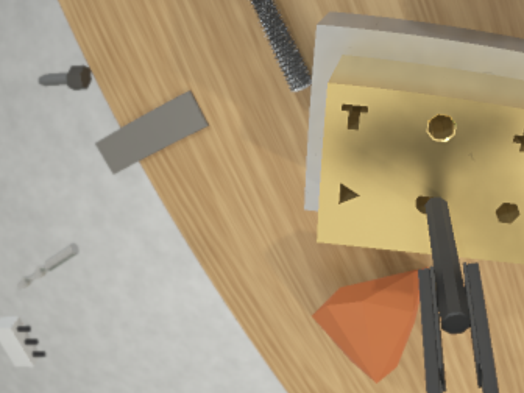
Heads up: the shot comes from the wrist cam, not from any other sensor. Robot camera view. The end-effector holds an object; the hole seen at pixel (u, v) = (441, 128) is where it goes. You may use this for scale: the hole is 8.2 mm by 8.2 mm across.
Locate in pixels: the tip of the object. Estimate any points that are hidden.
(436, 206)

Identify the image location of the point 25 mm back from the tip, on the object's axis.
(443, 248)

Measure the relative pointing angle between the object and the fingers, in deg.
12

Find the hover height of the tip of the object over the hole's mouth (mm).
1.8

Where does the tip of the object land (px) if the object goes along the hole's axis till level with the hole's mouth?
(436, 203)

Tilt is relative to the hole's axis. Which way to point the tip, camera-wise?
Away from the camera.

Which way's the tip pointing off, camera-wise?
Toward the camera.

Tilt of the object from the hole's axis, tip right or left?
Left

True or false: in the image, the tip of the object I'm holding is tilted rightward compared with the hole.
False

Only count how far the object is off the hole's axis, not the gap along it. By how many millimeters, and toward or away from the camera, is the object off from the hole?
27.0 mm away from the camera.

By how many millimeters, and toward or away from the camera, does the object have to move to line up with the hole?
27.0 mm toward the camera.

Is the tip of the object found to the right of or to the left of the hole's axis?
Left

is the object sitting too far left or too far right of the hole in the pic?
too far left
